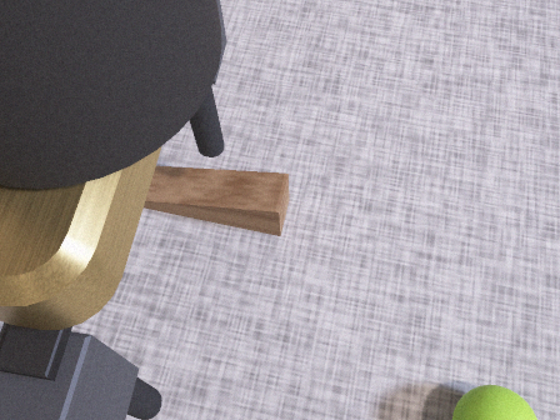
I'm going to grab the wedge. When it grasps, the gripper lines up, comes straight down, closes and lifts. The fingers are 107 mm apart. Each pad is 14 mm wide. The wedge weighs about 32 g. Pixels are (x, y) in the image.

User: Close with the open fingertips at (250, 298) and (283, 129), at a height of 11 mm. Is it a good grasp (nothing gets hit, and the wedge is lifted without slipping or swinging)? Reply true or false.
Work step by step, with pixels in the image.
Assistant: Way in: clear.
The fingers overlap it by 26 mm from their tips.
Width at the pads: 23 mm
Once gripped, the pads press on it head-on.
Weight: about 32 g
Center of mass: (217, 196), 31 mm horizontally from the middle of where it's gripped
The pads can hold that.
Answer: true
